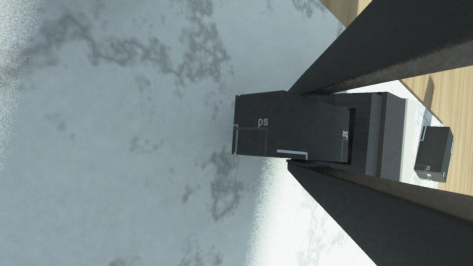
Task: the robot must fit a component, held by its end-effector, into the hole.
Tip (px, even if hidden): x=325, y=135
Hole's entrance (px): x=327, y=134
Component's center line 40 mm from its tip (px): x=264, y=125
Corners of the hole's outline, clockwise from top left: x=306, y=107, x=355, y=107, x=350, y=165, x=301, y=159
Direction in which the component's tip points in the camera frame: [0.70, 0.10, 0.70]
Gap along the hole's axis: 4 mm
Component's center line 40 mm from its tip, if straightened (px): x=264, y=125
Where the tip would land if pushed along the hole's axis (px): x=330, y=136
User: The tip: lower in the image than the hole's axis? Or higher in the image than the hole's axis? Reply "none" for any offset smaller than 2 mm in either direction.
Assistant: none
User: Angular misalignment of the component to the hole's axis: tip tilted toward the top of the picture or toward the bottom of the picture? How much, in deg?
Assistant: 0°
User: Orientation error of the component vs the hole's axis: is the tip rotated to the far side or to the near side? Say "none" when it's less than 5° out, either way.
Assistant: none
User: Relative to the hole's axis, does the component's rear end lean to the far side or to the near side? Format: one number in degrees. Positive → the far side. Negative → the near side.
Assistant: 0
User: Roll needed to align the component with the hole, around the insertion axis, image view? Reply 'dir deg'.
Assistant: cw 3
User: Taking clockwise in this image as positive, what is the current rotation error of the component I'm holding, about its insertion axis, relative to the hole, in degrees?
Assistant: -3°
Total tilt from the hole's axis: 0°
